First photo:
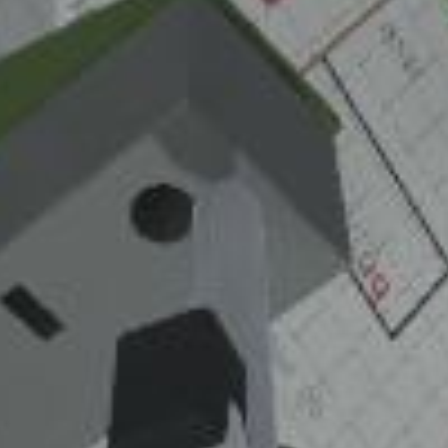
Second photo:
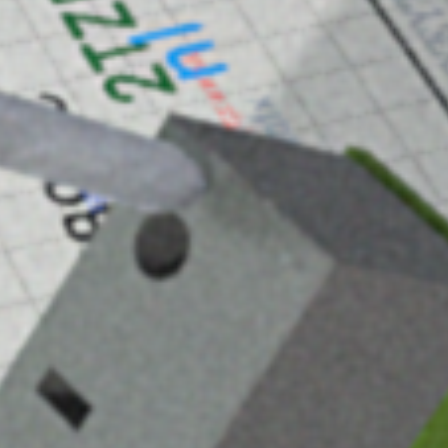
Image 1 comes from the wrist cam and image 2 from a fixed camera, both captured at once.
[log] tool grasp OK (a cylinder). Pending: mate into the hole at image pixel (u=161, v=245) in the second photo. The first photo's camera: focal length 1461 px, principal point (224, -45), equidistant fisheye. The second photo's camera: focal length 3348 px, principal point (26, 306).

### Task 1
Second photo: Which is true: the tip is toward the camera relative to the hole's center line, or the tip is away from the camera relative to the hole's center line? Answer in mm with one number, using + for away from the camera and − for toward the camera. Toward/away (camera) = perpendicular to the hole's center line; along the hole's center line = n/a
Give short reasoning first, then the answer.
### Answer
The second photo: tip at (186, 185), hole at (161, 245)
The first photo: tip at (226, 197), hole at (163, 214)
Let g be the gap along the axis, d the offset away from the second photo's camera, and s the offset downward in the second photo
s ≈ -9.6 mm
In the second photo it looks -1.9 mm out along the axis: 0.62 g + 0.79 d + 0.01 s = -1.9
In the first photo it looks 9.4 mm across the axis (right is positive): -0.94 d - 0.33 s = 9.4
Solving: g = 5.5 mm, d = -6.6 mm
So: -6.6

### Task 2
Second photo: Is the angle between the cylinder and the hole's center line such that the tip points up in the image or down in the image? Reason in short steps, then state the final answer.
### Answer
Tip at (186, 185)
30 mm back along its center line: (59, 147)
If it were straight, that would be at (60, 157)
The difference has a component of 9.7 px up in the image
At about 7.01 px/mm, that's 9.7 / 7.01 = 1.4 mm
Its back end leans asin(1.4 / 30) = 3° that way, so its tip points down in the image
So: down

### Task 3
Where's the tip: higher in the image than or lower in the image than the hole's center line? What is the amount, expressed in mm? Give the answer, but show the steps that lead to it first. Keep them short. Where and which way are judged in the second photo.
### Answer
Tip at (186, 185), hole at (161, 245)
Gap along the axis ≈ 5.5 mm
Pushed straight in, it lands at (208, 190)
Its miss has a component of 63.2 px up in the image
Scale that way ≈ 6.61 px/mm
Offset = 63.2 / 6.61 = 9.6 mm
So: 9.6 mm higher
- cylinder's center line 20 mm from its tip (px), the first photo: (227, 261)
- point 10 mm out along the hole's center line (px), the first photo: (161, 247)
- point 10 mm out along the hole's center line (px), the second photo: (121, 237)
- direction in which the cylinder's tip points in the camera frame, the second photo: [0.64, 0.15, 0.75]
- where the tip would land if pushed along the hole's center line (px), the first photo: (226, 180)

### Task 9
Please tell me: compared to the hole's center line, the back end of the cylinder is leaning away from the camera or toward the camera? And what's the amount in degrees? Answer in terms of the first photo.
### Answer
3° toward
